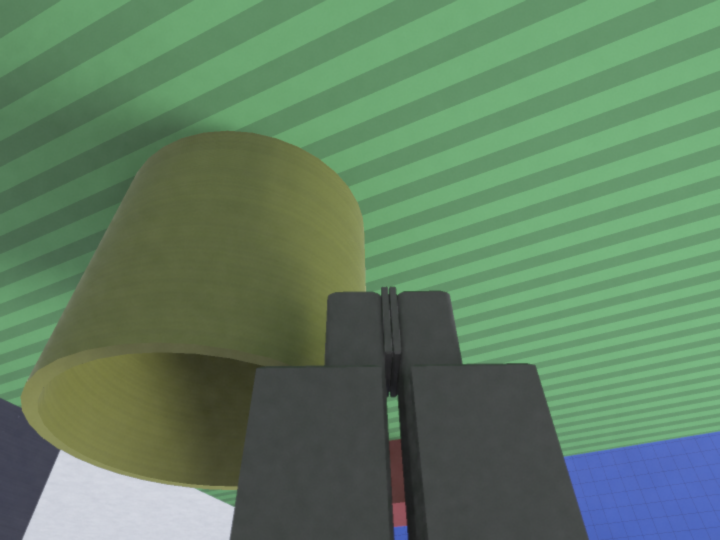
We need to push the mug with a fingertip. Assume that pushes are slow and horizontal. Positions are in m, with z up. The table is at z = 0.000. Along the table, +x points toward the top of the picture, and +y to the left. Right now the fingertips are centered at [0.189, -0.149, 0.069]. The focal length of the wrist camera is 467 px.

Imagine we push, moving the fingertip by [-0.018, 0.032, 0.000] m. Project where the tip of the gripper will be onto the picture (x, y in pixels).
[255, 357]

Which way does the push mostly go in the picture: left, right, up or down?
left

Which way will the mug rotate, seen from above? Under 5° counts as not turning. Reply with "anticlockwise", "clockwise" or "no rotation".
anticlockwise
